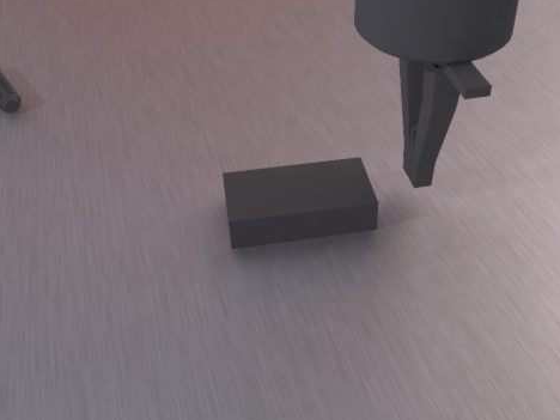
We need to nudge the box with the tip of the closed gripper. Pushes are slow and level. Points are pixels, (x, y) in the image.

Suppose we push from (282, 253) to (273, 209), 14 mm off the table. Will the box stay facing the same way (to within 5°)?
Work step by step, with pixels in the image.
In the image, it goes mostly up.
The center of mass is at (298, 201). Projected to the push's height, it's at (298, 195).
The push's line passes left of the center of mass.
Pushing up, left of the center of mass, turns it clockwise.
Answer: No
